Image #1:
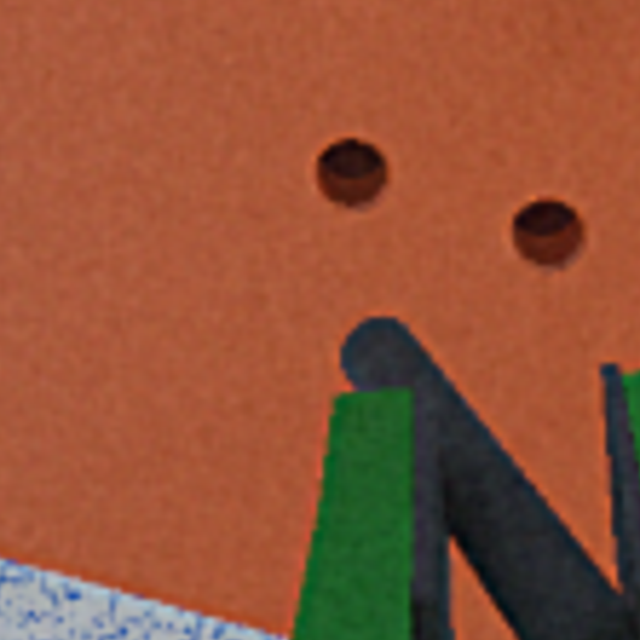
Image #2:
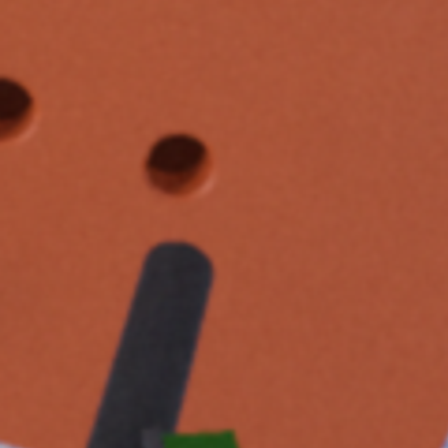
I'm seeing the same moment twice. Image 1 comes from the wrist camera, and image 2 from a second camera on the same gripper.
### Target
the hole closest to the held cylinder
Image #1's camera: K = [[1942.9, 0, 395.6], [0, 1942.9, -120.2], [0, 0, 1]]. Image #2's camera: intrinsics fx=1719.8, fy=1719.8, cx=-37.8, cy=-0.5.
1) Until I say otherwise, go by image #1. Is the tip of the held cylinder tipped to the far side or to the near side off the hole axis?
far side

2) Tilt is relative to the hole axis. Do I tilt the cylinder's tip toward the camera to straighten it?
Yes.

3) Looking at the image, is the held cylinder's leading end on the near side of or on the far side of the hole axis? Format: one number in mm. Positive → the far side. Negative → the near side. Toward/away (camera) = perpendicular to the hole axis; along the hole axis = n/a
2.4

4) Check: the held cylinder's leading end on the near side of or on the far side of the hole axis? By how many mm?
2.4 mm to the far side

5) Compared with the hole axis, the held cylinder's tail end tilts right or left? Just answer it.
right

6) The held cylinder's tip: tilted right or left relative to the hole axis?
left

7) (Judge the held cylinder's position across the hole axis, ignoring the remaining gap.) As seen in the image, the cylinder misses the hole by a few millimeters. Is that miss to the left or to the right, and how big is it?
To the right, 3.7 mm

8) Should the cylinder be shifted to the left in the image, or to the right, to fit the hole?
It should be shifted to the left.
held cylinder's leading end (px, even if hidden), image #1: [376, 351]
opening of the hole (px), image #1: [350, 175]
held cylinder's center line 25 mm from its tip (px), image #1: [449, 451]
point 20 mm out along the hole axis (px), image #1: [343, 263]
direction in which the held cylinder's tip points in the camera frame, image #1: [-0.25, -0.10, 0.96]
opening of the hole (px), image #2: [179, 167]
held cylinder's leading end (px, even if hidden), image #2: [180, 264]
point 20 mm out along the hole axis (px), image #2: [199, 237]
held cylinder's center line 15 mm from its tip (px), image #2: [154, 356]
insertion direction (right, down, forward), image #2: [0.01, -0.29, 0.96]
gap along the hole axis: 32.3 mm
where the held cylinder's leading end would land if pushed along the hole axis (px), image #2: [151, 147]
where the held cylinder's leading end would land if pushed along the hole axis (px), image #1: [382, 197]
